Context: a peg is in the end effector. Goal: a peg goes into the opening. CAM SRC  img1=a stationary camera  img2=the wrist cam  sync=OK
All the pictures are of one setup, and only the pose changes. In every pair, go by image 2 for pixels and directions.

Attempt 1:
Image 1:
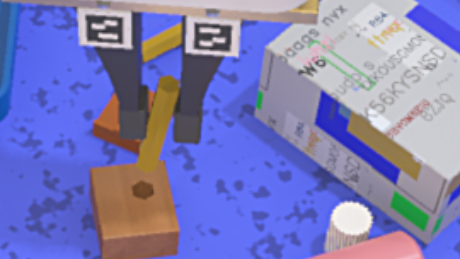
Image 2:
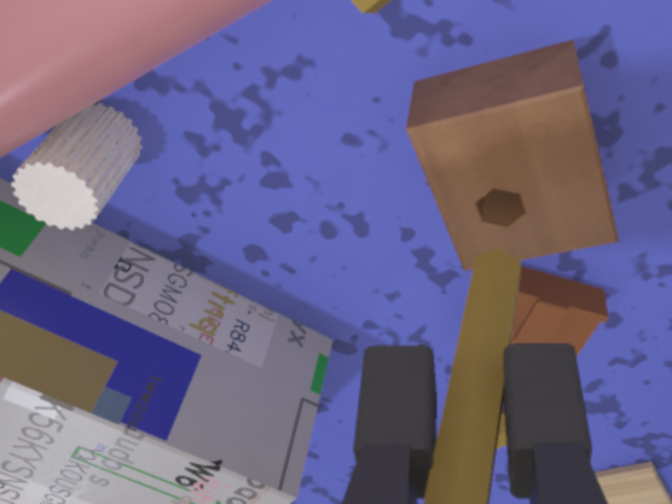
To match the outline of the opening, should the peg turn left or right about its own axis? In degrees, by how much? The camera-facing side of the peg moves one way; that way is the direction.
15° left
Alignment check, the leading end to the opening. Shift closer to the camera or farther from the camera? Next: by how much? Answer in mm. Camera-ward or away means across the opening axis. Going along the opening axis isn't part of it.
4.7 mm closer
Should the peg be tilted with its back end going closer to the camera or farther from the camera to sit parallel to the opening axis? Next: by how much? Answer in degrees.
1° closer
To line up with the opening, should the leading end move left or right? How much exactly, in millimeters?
0.6 mm right
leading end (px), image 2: (498, 267)
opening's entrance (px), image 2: (500, 209)
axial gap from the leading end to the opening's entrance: 9.3 mm

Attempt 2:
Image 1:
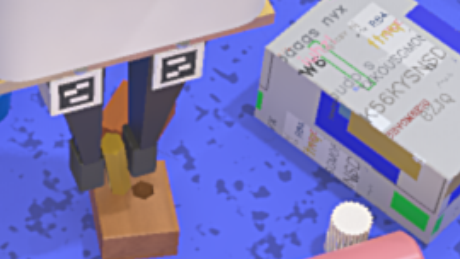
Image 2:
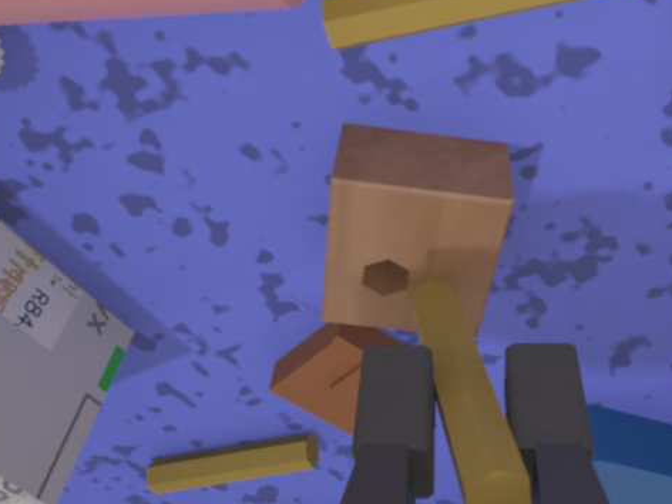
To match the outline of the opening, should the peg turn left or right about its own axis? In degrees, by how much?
13° right
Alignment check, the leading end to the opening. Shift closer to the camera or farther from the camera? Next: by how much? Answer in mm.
2.8 mm closer
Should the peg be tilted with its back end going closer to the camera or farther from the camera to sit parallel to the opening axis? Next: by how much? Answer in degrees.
17° farther
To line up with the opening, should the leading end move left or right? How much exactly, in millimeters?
8.0 mm left
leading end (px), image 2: (432, 299)
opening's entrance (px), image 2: (386, 279)
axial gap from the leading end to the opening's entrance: 1.4 mm

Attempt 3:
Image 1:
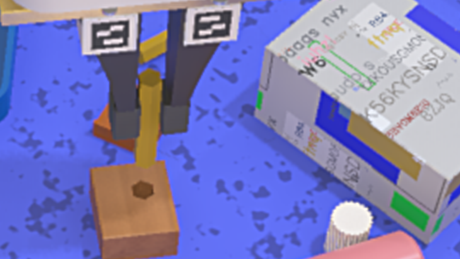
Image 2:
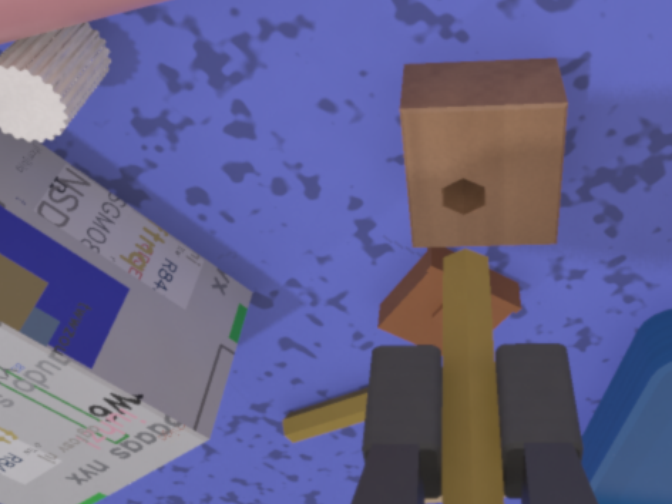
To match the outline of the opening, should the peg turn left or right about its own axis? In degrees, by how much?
0°
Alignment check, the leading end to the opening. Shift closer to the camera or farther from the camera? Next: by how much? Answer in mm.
0.0 mm
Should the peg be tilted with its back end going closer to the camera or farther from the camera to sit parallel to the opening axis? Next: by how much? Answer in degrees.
0°
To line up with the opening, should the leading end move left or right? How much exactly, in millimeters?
0.0 mm
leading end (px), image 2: (465, 266)
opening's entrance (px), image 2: (463, 197)
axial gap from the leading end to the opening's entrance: 17.9 mm

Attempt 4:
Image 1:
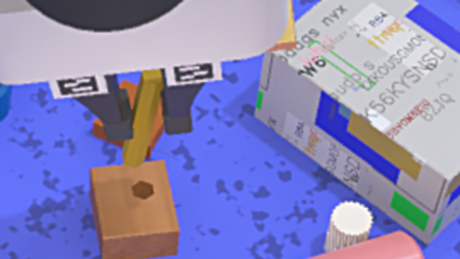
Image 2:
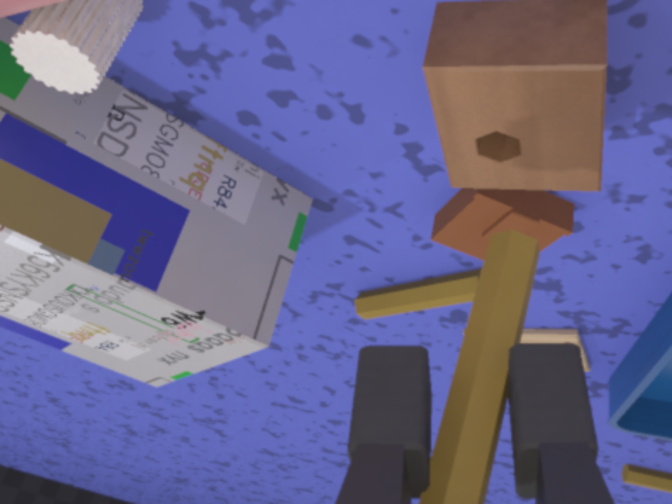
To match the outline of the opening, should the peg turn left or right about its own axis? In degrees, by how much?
3° right
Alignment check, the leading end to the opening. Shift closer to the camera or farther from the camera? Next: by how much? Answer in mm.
1.5 mm farther
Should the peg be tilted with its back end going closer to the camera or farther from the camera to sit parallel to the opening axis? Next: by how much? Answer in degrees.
1° closer
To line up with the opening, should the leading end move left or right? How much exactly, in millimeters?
4.5 mm left
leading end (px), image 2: (515, 243)
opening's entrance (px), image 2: (498, 148)
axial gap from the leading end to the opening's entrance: 20.0 mm

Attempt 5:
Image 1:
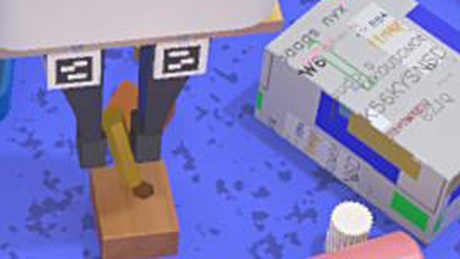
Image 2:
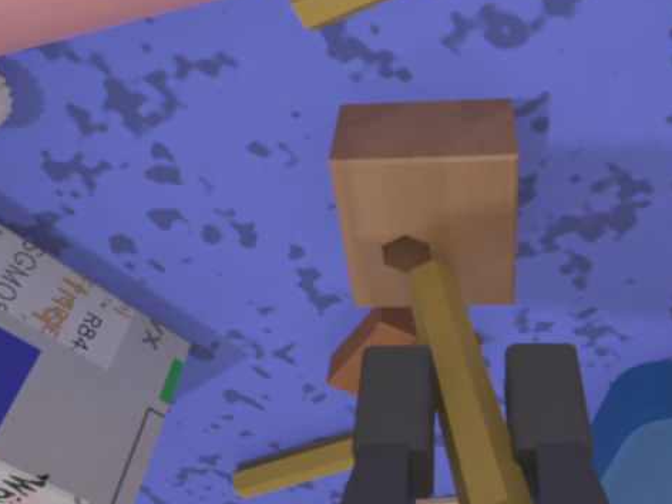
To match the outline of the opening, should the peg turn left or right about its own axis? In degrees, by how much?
13° left
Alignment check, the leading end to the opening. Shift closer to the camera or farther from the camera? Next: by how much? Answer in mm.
4.3 mm closer
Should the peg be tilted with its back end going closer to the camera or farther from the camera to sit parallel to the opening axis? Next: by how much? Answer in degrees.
7° farther
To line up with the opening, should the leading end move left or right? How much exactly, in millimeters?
4.0 mm left
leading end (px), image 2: (430, 280)
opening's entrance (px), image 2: (406, 255)
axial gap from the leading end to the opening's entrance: 1.1 mm
